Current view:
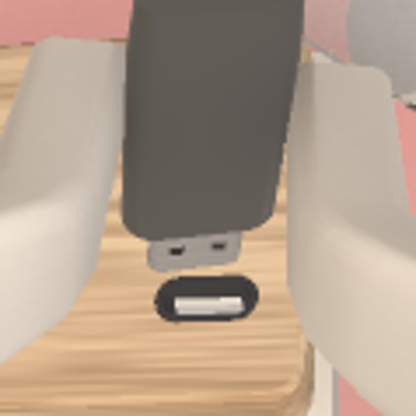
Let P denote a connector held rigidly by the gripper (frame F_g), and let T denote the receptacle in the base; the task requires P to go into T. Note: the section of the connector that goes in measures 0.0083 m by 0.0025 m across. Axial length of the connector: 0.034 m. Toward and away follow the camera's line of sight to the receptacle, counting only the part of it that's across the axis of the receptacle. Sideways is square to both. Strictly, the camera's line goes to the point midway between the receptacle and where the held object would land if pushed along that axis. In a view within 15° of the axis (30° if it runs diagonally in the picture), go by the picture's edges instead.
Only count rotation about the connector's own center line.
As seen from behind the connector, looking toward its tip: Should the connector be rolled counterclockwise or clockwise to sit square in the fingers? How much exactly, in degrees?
clockwise, 13°
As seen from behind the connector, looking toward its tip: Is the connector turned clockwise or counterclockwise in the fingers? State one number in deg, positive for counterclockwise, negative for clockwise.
13
